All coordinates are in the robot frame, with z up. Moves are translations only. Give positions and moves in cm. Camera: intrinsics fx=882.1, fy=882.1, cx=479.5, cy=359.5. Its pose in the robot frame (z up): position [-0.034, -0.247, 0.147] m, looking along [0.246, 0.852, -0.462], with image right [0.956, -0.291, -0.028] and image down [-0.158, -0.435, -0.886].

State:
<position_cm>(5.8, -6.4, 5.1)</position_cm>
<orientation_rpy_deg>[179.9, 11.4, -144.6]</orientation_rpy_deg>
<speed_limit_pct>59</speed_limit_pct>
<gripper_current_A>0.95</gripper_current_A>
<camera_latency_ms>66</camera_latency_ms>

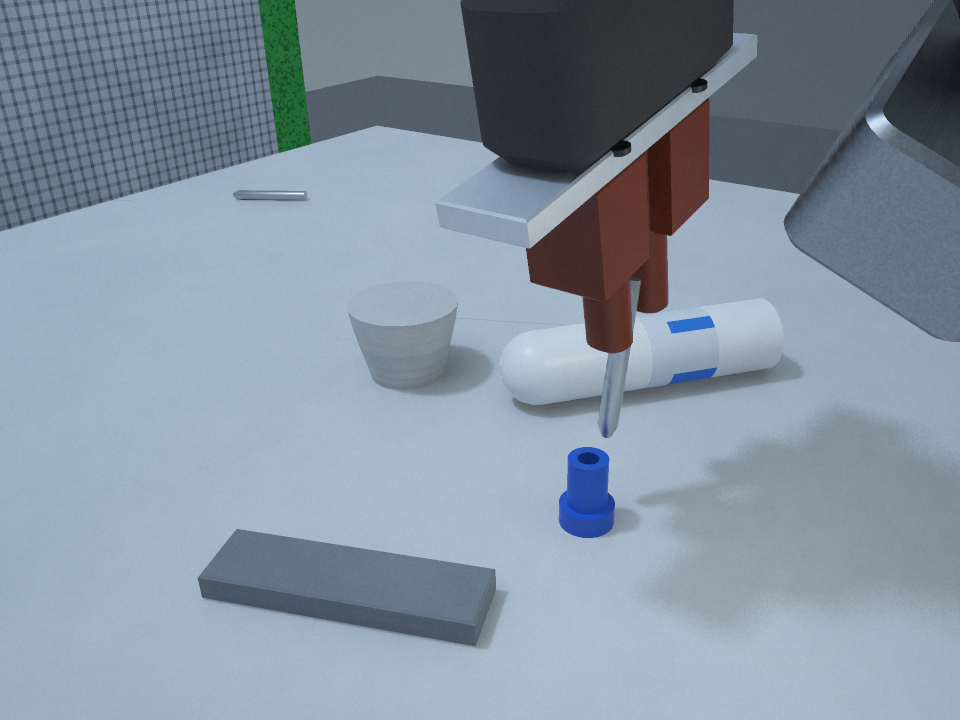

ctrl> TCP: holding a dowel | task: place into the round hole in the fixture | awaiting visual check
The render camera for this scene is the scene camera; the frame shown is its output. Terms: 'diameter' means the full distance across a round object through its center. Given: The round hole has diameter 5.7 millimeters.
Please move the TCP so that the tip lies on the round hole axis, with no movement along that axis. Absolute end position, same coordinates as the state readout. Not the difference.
(5.1, -6.9, 5.1)

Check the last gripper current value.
0.95 A
